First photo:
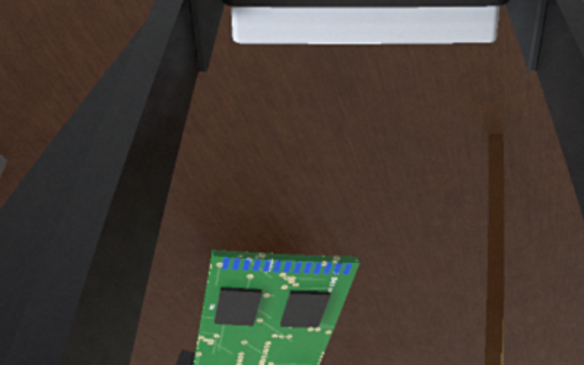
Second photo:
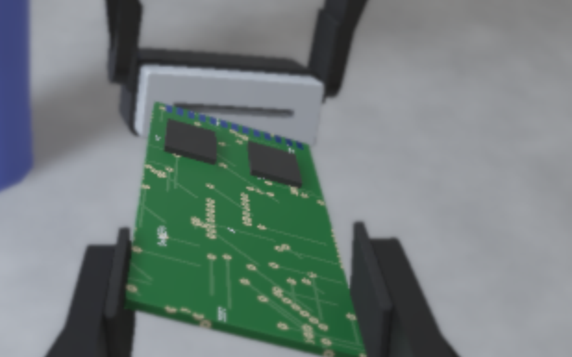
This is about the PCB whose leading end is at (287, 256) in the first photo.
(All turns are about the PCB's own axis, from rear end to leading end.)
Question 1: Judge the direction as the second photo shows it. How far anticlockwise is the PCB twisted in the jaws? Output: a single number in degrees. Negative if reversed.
-18

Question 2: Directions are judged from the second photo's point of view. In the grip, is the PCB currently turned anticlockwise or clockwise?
clockwise

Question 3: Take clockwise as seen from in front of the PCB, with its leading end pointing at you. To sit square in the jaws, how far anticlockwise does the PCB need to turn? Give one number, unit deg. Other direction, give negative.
-18
